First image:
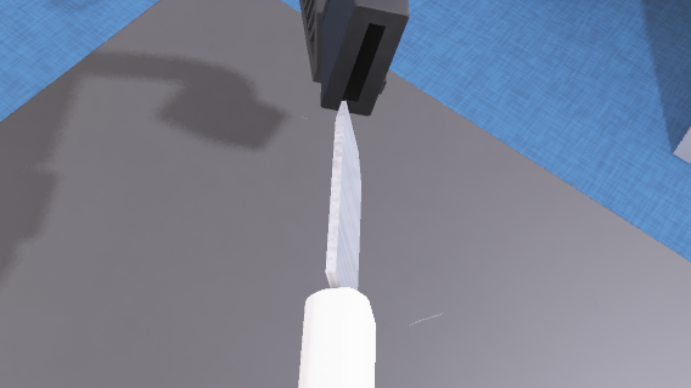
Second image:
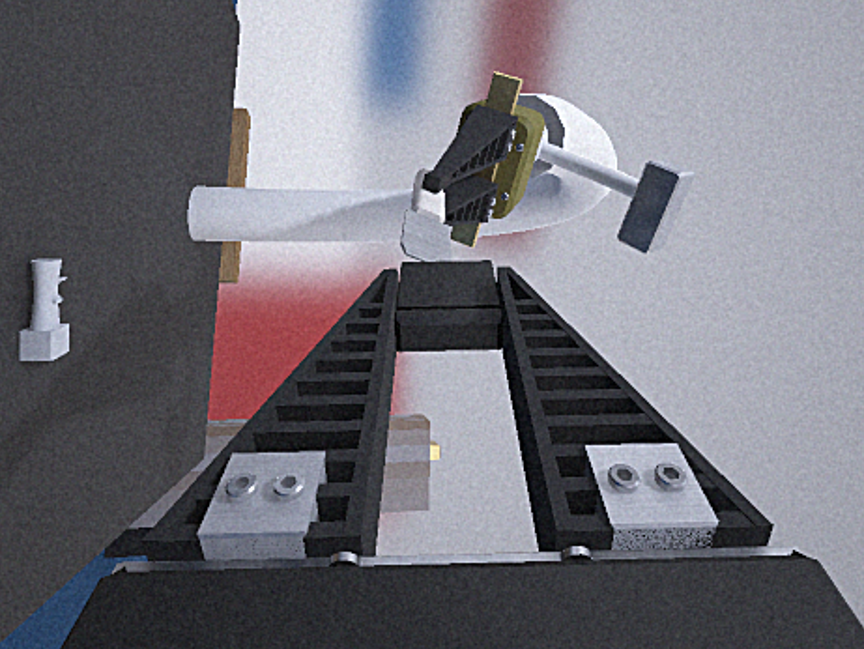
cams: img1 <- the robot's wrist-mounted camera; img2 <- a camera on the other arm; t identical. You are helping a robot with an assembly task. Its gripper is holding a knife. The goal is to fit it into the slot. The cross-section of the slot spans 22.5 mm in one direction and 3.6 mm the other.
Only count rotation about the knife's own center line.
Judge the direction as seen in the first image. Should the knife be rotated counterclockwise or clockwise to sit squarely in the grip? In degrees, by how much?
clockwise, 10.8°
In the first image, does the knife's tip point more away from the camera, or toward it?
away
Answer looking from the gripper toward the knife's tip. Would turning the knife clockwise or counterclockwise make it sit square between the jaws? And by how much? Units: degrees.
clockwise, 10.8°
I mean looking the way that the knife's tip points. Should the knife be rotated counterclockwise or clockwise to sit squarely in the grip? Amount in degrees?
clockwise, 10.8°
